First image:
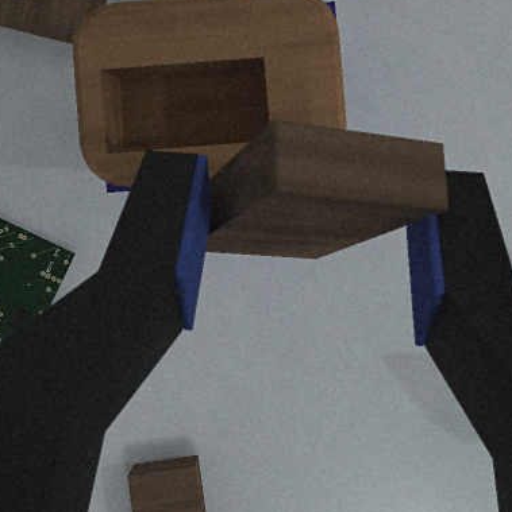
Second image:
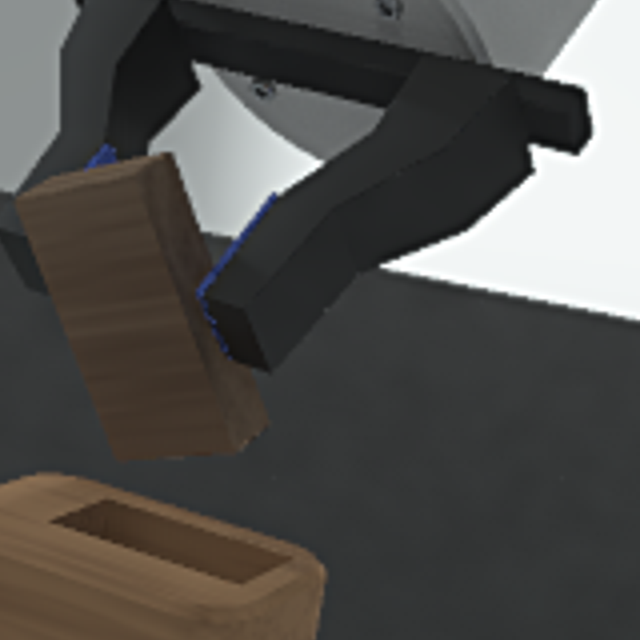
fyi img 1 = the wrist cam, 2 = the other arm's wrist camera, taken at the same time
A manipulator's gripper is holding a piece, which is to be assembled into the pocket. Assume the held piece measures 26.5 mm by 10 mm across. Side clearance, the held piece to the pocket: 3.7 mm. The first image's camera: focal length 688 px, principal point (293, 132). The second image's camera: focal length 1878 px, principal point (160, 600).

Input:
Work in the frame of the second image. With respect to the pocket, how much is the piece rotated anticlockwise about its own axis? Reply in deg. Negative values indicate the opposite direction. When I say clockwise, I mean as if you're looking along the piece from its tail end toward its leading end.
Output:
-8

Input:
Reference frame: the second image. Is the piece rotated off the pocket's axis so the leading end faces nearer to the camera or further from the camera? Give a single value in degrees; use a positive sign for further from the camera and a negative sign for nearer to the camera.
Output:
4

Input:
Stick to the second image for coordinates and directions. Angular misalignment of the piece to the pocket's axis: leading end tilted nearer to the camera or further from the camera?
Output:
Further
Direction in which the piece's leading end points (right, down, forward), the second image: [0.34, 0.86, 0.37]
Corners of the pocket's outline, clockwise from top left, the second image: (46, 521), (107, 498), (295, 558), (241, 585)
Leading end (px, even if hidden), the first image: (253, 229)
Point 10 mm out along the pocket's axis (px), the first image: (178, 102)
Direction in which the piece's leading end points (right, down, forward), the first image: [-0.38, 0.31, 0.87]
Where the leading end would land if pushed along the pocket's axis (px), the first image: (254, 225)
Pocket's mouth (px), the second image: (170, 539)
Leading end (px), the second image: (192, 444)
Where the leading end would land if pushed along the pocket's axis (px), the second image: (186, 485)
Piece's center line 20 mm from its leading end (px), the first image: (291, 207)
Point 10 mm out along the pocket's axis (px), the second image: (180, 477)

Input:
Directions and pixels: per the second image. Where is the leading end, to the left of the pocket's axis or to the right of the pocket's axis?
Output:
Right

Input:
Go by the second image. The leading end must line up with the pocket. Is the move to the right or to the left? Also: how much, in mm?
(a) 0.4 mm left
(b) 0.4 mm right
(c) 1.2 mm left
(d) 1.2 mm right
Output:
c
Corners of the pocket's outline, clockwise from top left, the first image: (100, 69), (264, 56), (270, 140), (106, 153)
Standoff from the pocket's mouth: 7.0 mm

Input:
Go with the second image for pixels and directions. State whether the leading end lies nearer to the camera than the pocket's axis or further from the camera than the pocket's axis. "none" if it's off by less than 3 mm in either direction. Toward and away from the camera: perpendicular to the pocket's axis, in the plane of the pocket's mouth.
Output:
Further

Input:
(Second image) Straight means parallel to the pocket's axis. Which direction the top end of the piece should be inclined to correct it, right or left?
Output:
It should be inclined to the right.
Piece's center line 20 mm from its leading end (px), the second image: (150, 333)
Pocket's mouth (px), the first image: (185, 105)
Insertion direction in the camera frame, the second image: [-0.13, 0.92, 0.36]

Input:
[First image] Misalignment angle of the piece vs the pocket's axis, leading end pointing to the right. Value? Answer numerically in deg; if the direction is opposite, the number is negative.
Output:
-21
